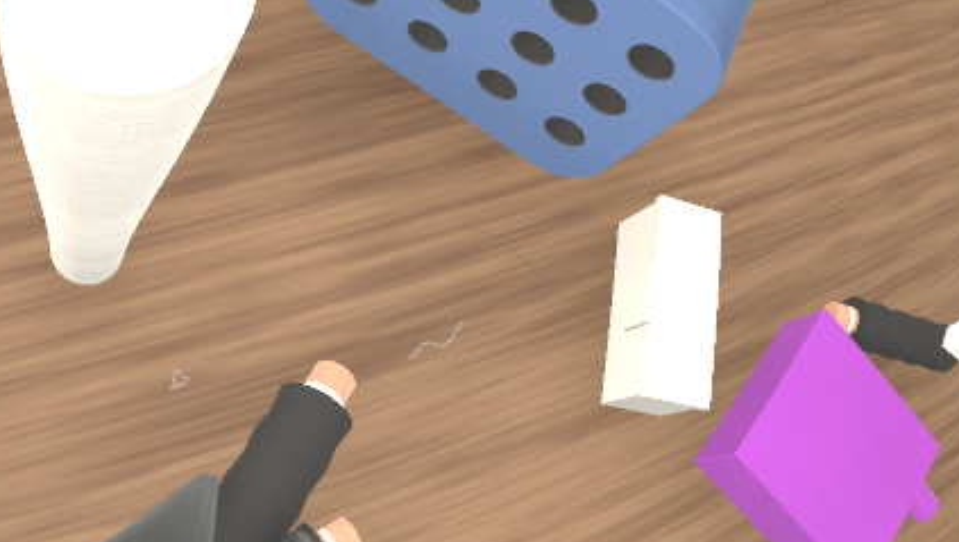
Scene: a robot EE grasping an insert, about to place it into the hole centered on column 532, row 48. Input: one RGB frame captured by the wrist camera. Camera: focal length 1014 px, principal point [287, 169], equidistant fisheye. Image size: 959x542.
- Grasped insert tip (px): [336, 373]
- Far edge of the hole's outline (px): [526, 59]
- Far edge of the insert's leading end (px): [331, 382]
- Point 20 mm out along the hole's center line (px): [482, 138]
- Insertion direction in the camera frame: [0.51, -0.76, 0.39]
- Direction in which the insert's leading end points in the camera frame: [0.48, -0.66, 0.58]
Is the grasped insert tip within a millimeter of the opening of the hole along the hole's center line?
No
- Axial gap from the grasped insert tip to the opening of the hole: 63.2 mm
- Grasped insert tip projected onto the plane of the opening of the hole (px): [517, 62]
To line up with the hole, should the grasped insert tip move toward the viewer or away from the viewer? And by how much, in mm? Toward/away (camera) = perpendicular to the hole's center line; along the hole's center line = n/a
Toward, 5.9 mm
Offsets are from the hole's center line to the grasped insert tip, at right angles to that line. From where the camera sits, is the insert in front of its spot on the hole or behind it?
behind
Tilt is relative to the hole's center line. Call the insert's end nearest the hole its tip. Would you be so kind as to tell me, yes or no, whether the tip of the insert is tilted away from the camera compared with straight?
Yes
